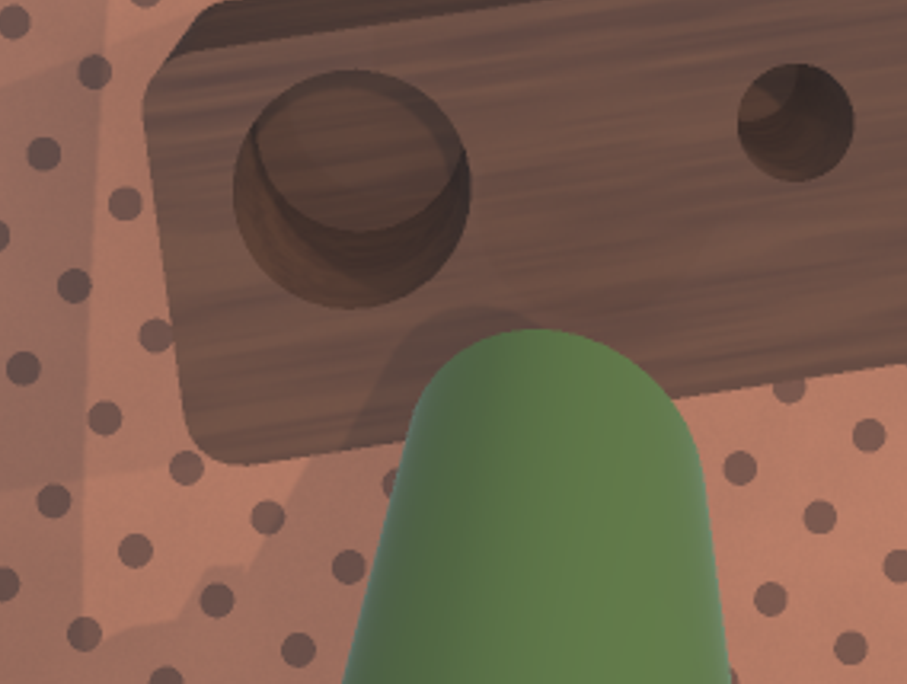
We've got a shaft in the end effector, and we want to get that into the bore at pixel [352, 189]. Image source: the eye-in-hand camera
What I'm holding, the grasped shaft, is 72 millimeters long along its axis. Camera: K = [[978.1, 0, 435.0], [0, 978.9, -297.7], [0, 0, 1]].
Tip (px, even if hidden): (552, 464)
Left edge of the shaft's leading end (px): (427, 452)
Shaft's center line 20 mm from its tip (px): (540, 649)
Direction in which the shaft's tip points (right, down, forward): [0.17, 0.00, 0.99]
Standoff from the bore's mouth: 34.0 mm
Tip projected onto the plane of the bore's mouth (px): (518, 275)
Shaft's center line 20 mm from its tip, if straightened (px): (586, 649)
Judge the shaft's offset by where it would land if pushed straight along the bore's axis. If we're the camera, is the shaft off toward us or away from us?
away from us
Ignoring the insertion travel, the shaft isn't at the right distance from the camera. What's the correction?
Bring it closer to the camera.
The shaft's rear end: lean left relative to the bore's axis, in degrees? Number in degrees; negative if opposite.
11
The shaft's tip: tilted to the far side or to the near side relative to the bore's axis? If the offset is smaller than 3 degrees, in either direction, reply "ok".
ok
